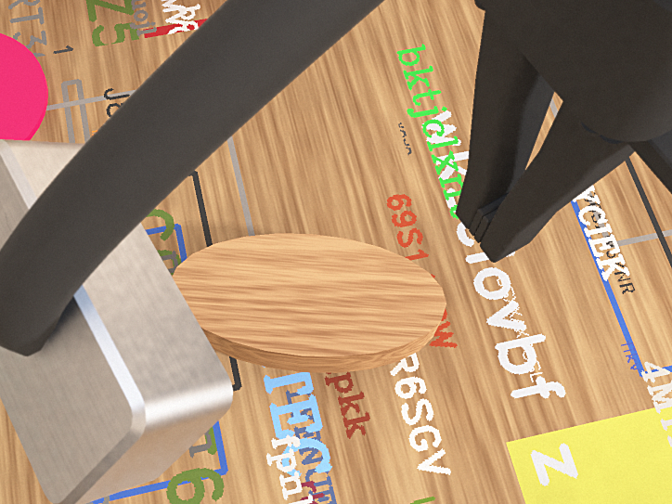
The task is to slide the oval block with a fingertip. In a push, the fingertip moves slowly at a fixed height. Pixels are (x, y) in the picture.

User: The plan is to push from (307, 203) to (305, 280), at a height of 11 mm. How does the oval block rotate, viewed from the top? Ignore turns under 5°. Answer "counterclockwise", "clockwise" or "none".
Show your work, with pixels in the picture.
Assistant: In the picture, it goes mostly down.
The center of mass is at (307, 303).
The push's line passes through the center of mass.
Pushing down, through the center of mass, slides it with almost no turn.
Answer: none
